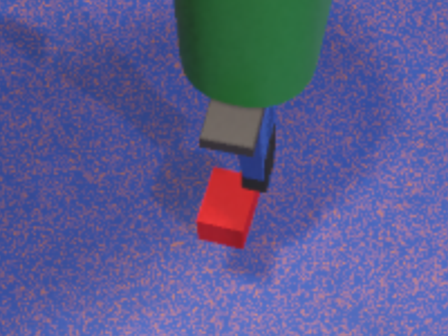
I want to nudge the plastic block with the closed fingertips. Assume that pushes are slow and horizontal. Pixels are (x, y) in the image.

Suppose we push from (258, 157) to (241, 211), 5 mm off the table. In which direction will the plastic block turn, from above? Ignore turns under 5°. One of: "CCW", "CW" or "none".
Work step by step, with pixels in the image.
In the image, it goes mostly down.
The center of mass is at (228, 208).
The push's line passes right of the center of mass.
Pushing down, right of the center of mass, turns it clockwise.
Answer: CW
